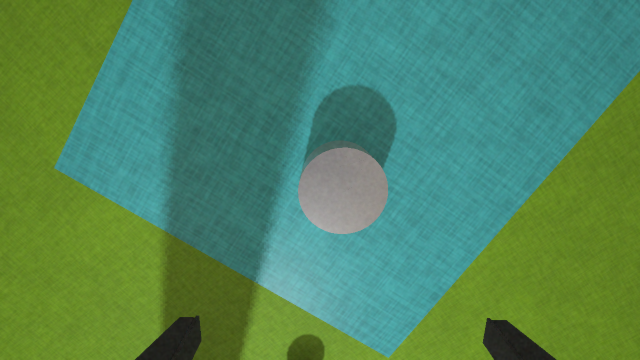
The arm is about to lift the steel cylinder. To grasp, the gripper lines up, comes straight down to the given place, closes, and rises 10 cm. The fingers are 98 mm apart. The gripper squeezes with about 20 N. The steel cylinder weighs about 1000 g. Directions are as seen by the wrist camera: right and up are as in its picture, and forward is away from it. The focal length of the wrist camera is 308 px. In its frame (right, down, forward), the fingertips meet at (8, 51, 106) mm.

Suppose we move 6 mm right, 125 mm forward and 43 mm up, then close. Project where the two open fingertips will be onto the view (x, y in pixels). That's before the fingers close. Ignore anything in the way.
(272, 190) and (403, 192)

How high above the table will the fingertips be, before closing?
28 mm

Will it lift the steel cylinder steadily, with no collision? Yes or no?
Yes
